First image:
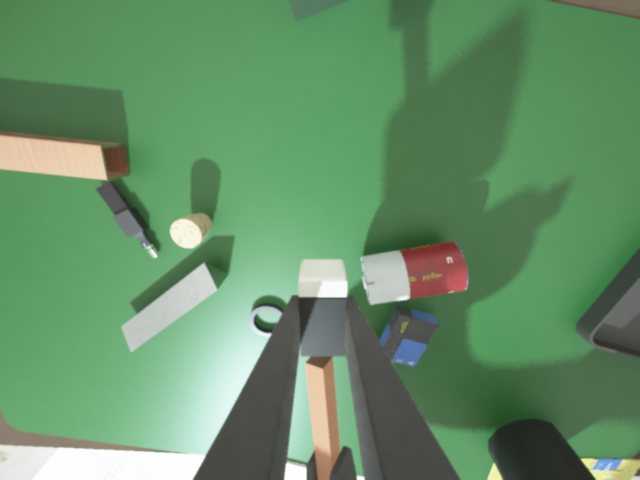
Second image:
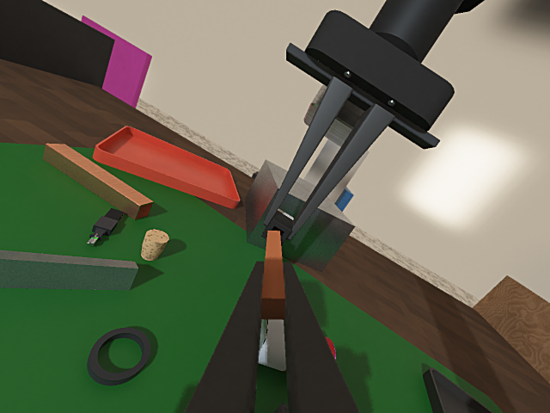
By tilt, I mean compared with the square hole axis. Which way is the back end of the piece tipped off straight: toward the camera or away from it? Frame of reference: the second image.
The back end is tipped toward the camera.
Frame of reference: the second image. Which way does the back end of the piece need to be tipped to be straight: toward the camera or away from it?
The back end needs to be tipped away from the camera.
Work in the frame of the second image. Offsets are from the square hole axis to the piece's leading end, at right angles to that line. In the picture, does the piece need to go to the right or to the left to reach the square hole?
It needs to go to the right.
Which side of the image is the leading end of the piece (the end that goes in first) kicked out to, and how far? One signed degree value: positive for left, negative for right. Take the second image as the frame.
6°
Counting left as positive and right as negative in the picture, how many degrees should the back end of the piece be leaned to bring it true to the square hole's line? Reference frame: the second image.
6°
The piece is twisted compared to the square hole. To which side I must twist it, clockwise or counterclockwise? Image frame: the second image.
Clockwise
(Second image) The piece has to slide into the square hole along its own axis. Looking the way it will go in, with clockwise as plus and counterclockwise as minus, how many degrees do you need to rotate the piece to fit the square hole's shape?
+30°
